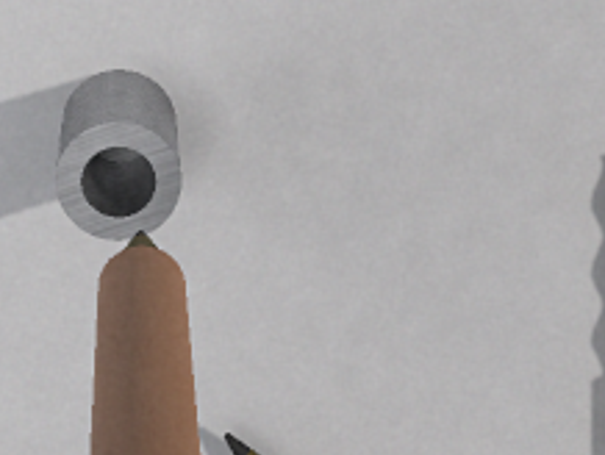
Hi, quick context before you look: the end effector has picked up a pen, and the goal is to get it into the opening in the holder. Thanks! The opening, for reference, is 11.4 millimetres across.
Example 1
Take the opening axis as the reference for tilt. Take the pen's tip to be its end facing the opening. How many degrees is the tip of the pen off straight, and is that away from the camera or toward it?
3°, away from the camera

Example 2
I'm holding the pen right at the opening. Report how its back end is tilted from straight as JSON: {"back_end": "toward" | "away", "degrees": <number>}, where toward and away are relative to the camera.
{"back_end": "toward", "degrees": 3}

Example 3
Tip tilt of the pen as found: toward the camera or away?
As found, the tip is tilted 3° away from the camera.

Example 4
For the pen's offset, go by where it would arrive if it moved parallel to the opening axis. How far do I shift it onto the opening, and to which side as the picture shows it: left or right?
3 mm to the left

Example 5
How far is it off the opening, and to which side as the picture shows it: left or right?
3 mm to the right

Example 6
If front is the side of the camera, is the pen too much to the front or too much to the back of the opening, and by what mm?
Too much to the front, 4 mm.
